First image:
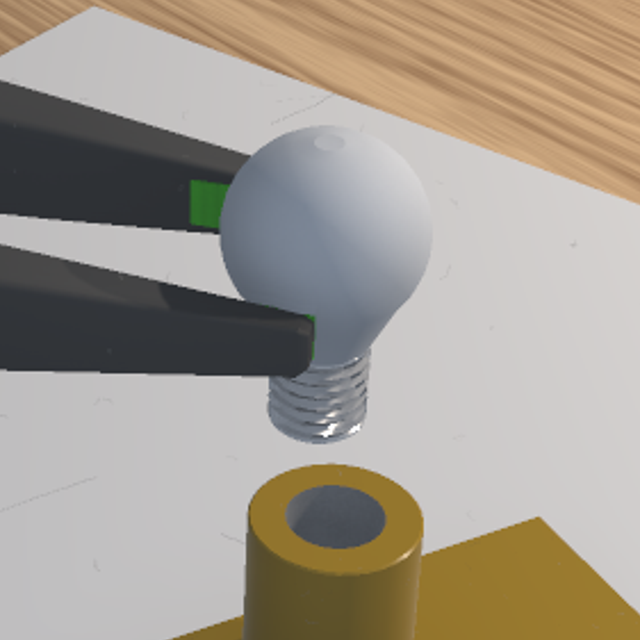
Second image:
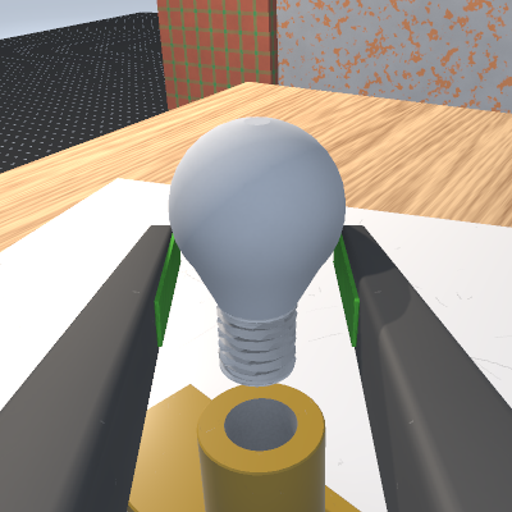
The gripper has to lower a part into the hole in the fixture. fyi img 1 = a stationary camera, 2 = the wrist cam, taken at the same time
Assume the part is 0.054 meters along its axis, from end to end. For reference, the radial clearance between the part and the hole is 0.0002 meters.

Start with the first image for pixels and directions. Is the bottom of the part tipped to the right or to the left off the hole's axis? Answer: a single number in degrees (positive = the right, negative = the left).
0
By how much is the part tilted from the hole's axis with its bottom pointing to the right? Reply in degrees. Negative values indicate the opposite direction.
0
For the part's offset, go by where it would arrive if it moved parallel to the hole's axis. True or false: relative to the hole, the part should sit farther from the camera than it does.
False
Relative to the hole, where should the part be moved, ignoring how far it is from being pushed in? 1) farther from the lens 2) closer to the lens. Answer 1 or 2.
2
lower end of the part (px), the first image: (316, 414)
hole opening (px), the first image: (335, 516)
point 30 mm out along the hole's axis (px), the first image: (344, 375)
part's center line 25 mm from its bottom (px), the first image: (322, 294)
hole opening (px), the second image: (260, 423)
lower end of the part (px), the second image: (257, 363)
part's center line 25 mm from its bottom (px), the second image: (257, 262)
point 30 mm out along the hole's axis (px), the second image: (255, 317)
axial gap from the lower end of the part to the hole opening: 20.9 mm
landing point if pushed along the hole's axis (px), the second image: (260, 436)
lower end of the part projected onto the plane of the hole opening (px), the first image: (311, 511)
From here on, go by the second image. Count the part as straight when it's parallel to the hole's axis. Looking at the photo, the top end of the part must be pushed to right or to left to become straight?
left
